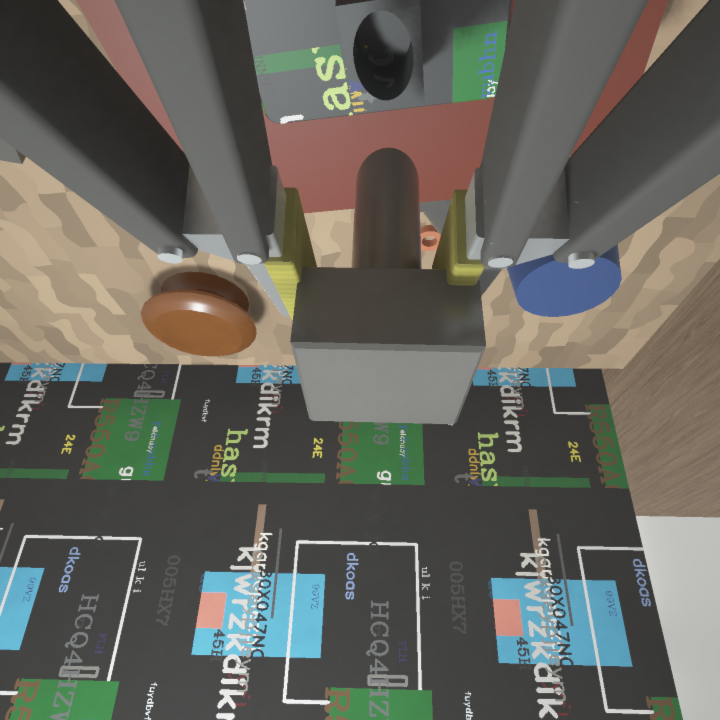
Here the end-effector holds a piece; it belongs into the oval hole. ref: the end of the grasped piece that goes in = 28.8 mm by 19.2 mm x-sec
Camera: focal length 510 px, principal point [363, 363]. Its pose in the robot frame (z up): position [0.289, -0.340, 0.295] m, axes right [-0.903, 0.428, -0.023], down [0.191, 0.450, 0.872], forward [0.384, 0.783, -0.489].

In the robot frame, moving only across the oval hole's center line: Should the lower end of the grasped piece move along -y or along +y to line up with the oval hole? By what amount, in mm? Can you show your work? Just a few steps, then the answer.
Move right ≈ -1.3 mm, along [-0.92, 0.40, 0.00]
Move to the far side ≈ -13.2 mm, along [0.40, 0.92, 0.00]
y: -1.3 × 0.4 + -13.2 × 0.92 = -12.7 mm
=> 12.7 mm -y
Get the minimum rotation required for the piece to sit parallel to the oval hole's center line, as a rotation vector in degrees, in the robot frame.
[0, 0, 0]
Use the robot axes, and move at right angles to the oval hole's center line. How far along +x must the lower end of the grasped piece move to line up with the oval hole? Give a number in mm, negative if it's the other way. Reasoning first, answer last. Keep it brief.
Move right ≈ -1.3 mm, along [-0.92, 0.40, 0.00]
Move to the far side ≈ -13.2 mm, along [0.40, 0.92, 0.00]
x: -1.3 × -0.92 + -13.2 × 0.4 = -4.1 mm
=> -4.1
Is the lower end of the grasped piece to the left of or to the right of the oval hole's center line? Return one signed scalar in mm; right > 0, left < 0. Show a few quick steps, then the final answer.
Tip at [387, 185], oval hole at [383, 58]
Gap along the axis ≈ 43.8 mm
Pushed straight in, it lands at [387, 96]
Its miss has a component of 3.9 px right
Scale that way ≈ 2.98 px/mm
Offset = 3.9 / 2.98 = 1.3 mm
=> 1.3
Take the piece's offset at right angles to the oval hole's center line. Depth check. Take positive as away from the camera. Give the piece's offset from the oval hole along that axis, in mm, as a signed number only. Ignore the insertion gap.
+13.2
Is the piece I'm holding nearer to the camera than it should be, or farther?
It's farther than it should be.
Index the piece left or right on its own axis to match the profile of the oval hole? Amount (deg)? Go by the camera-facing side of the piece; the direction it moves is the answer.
8° left
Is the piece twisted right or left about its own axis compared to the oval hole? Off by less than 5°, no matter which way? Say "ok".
right
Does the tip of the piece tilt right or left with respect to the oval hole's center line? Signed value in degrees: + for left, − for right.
0
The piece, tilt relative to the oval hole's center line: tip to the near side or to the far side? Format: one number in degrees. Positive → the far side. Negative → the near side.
0
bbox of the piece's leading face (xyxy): [359, 148, 415, 217]
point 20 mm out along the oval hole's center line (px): [383, 96]
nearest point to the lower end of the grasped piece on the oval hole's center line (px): [382, 148]
